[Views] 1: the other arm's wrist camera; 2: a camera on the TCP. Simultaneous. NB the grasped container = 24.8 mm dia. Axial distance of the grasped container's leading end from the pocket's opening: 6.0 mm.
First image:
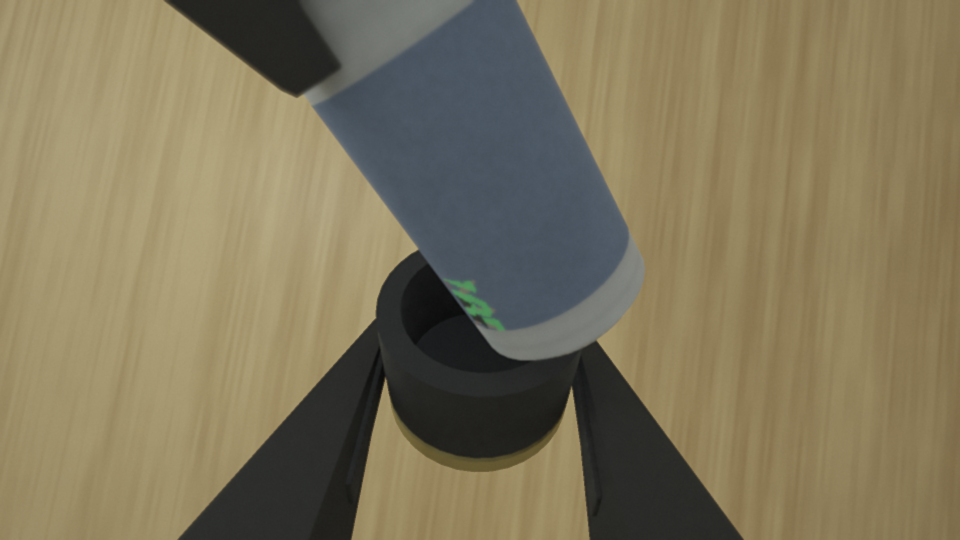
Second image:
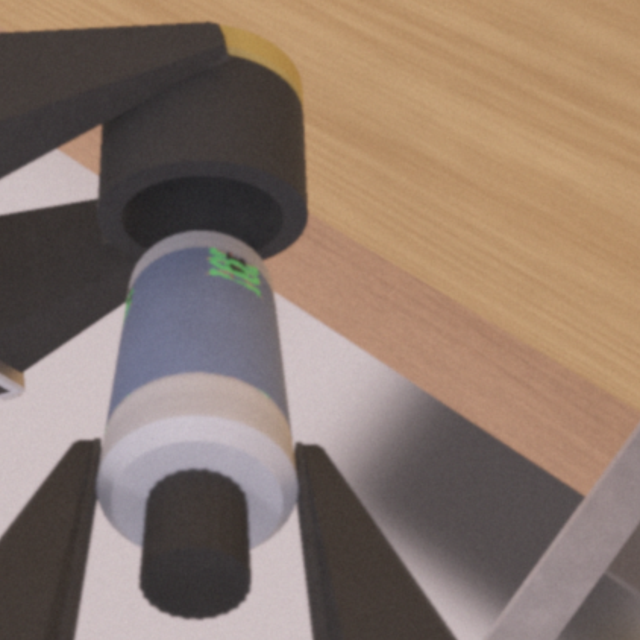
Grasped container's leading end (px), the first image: (566, 302)
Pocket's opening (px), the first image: (482, 304)
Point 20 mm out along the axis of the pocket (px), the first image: (487, 204)
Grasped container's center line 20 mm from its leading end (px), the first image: (498, 192)
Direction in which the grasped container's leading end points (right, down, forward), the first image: [0.51, 0.73, 0.46]
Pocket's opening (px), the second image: (202, 222)
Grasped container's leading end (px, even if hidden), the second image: (201, 291)
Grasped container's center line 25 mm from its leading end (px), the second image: (199, 377)
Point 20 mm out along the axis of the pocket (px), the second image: (202, 338)
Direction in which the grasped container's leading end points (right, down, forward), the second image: [0.00, -0.60, 0.80]
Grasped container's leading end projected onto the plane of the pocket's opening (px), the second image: (201, 260)
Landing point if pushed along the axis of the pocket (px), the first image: (560, 328)

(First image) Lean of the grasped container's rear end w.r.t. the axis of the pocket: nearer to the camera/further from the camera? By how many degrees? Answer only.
Further, 8°

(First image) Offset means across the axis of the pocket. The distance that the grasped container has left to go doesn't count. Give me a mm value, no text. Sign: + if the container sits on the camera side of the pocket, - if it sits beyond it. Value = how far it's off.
2.8

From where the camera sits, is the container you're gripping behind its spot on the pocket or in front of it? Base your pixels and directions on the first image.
In front

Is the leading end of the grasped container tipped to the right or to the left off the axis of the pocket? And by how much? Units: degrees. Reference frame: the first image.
Right, 34°

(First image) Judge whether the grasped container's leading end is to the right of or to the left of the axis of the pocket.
Right
